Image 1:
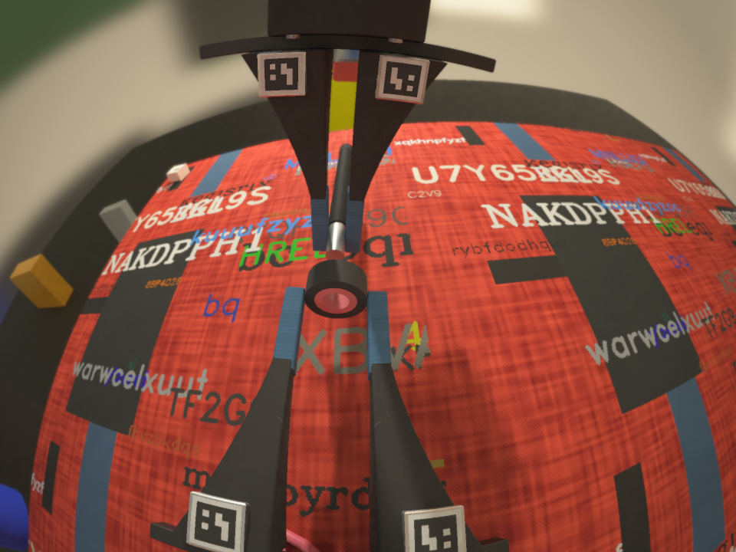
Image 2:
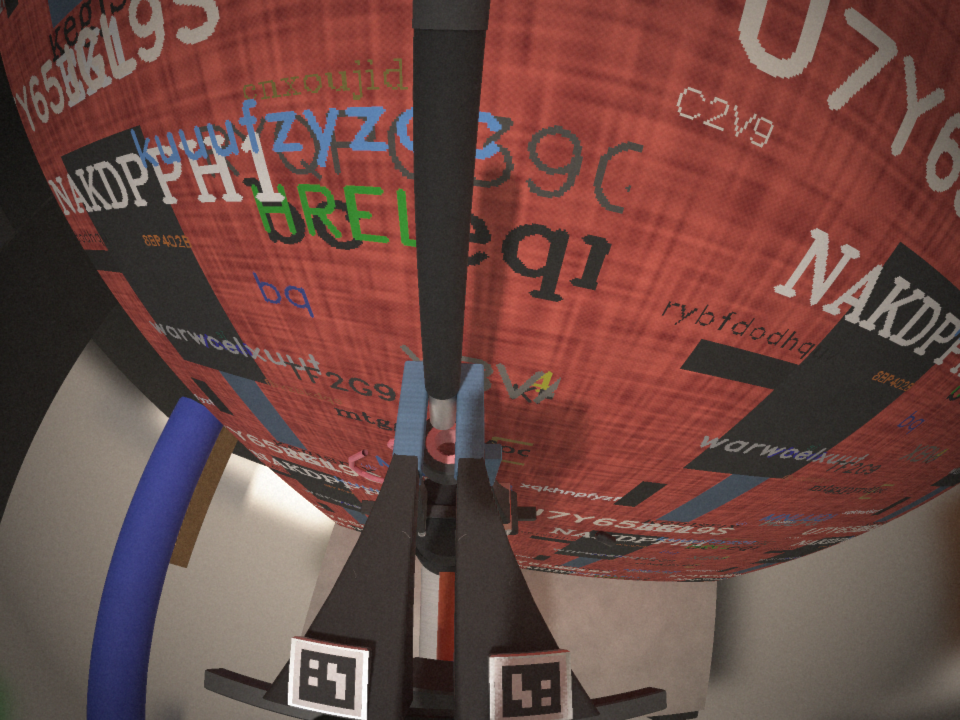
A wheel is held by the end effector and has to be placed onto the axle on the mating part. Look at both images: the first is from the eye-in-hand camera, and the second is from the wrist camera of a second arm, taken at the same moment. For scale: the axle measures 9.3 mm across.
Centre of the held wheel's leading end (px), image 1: (337, 278)
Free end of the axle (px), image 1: (334, 256)
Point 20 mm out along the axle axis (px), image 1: (331, 288)
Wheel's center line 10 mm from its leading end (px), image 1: (336, 296)
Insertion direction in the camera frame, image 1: [-0.01, -0.75, 0.66]
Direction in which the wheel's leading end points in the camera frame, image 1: [-0.01, -0.75, 0.66]
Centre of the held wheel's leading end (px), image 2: (448, 442)
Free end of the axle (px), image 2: (442, 418)
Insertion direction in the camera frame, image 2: [0.07, -0.60, -0.80]
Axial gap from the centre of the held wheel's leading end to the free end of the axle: 16.0 mm
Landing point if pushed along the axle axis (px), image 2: (449, 423)
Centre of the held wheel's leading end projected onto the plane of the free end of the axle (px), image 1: (339, 253)
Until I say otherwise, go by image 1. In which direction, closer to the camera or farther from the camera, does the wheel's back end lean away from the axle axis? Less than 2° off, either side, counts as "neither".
neither
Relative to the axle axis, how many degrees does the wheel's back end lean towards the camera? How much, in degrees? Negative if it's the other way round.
0.0
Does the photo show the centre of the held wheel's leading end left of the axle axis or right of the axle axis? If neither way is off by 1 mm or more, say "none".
Right
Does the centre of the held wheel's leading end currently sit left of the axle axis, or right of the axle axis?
Right
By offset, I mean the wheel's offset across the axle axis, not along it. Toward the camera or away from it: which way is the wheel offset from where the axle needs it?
Toward
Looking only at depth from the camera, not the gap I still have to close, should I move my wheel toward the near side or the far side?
Toward the far side.
